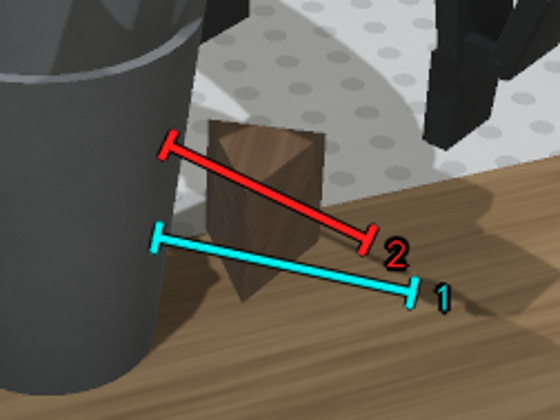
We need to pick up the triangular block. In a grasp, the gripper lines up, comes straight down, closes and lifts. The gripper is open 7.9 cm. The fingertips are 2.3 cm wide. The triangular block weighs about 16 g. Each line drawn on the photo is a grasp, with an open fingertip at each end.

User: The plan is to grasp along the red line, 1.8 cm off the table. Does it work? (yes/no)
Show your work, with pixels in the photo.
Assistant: Open fingertips: (167, 144) and (367, 240)
Way in: clear.
The fingers overlap it by 2.3 cm from their tips.
Width at the pads: 3.2 cm
Once gripped, the pads press on it head-on.
Weight: about 16 g
Center of mass: (257, 202), 0.8 cm horizontally from the middle of where it's gripped
The pads can hold that.
Answer: yes
